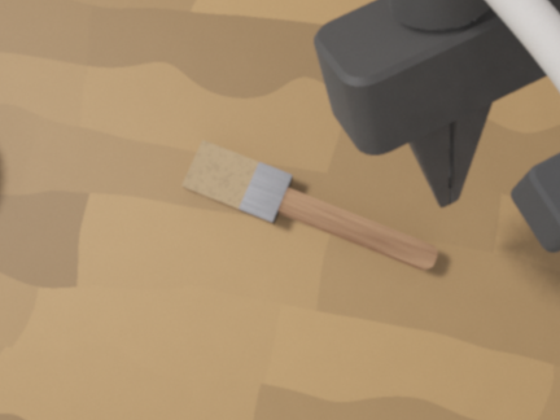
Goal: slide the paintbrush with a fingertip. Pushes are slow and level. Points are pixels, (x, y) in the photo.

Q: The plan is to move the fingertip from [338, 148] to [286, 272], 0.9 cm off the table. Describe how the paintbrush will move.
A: It slides, and turns clockwise by about 40° (seen from above).

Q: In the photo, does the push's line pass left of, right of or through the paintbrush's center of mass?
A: Right of it

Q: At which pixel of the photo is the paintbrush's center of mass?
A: [292, 204]

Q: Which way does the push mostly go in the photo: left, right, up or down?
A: down
